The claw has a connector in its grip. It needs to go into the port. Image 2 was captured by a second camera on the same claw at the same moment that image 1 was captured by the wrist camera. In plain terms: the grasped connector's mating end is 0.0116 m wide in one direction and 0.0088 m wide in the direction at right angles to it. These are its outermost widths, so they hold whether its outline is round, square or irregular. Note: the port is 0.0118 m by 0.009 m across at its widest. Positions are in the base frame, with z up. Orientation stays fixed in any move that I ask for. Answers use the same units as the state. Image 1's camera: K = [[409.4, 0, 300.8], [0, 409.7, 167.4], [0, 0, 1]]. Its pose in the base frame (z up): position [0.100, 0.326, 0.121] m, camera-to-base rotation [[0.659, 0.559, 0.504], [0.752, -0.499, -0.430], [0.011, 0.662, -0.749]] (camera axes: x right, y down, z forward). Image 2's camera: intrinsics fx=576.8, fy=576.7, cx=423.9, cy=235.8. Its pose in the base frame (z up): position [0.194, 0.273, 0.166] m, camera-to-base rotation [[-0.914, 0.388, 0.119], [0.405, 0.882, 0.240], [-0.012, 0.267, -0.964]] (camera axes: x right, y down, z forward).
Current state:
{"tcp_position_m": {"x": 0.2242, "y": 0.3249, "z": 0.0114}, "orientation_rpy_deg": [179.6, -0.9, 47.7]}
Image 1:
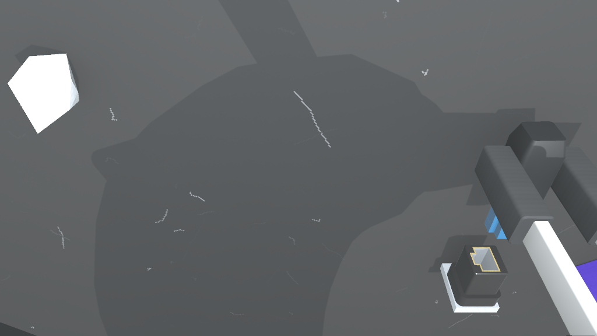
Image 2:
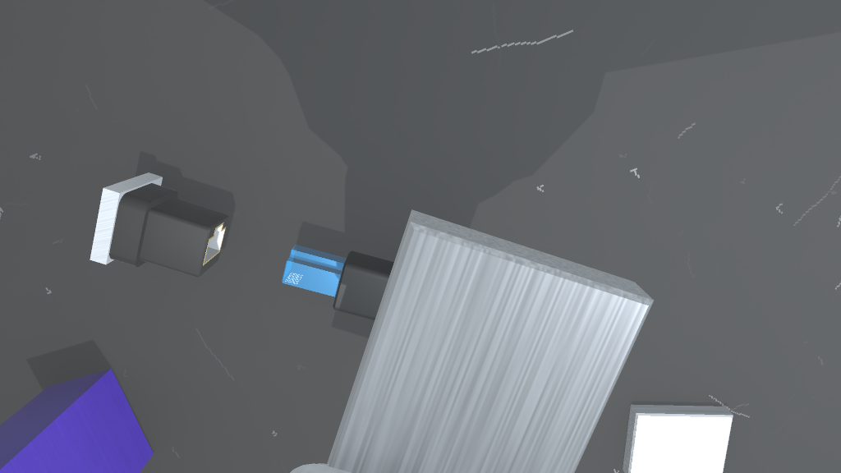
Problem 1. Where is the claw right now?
{"x": 0.2242, "y": 0.3249, "z": 0.0114}

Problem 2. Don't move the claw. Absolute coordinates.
{"x": 0.2242, "y": 0.3249, "z": 0.0114}

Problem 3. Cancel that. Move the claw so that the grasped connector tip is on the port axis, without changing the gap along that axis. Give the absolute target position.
{"x": 0.2249, "y": 0.3257, "z": 0.0114}
